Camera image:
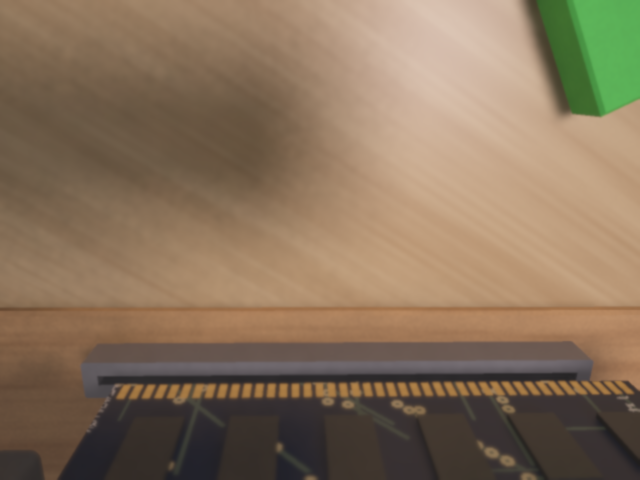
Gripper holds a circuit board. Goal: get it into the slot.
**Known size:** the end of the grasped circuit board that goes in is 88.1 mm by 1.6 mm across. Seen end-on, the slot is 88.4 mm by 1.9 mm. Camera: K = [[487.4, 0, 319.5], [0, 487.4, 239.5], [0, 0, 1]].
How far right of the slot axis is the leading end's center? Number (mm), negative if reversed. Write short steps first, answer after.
Leading end at [377, 385], slot at [342, 378]
Gap along the axis ≈ 5.8 mm
Pushed straight in, it lands at [372, 367]
Its miss has a component of 31.7 px right
Scale that way ≈ 5.45 px/mm
Offset = 31.7 / 5.45 = 5.8 mm
=> +5.8
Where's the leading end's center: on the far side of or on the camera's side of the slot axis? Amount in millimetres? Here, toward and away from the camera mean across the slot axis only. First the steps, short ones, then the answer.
Leading end at [377, 385], slot at [342, 378]
Gap along the axis ≈ 5.8 mm
Pushed straight in, it lands at [372, 367]
Its miss has a component of 5.6 px towards the camera
Scale that way ≈ 4.72 px/mm
Offset = 5.6 / 4.72 = 1.2 mm
=> Camera's side, 1.2 mm
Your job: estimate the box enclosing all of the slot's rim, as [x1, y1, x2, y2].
[107, 372, 567, 385]
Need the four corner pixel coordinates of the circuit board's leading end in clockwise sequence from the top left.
[128, 383], [615, 379], [613, 387], [129, 392]
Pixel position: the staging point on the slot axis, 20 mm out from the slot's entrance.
[353, 457]
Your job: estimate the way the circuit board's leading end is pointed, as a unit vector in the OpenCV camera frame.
[-0.04, -0.30, 0.95]
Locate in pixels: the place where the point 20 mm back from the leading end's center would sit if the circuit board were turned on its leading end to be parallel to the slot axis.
[399, 474]
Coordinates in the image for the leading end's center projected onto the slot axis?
[344, 398]
